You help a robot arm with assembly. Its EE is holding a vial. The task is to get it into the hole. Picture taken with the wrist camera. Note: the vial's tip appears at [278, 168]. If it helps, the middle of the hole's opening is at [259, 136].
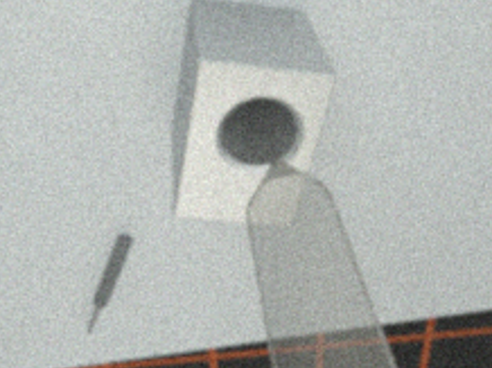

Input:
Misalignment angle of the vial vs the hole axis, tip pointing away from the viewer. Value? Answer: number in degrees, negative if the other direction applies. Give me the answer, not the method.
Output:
0
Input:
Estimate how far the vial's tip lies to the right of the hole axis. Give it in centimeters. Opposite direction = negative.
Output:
0.30
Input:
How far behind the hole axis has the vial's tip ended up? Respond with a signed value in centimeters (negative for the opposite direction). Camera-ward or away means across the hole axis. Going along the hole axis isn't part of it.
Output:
-1.01
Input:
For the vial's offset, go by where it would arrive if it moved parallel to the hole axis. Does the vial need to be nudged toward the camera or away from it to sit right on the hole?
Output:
Away from it
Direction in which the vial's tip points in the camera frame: [-0.04, -0.60, 0.80]
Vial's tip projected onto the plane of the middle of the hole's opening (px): [261, 107]
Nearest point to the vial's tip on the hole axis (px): [275, 200]
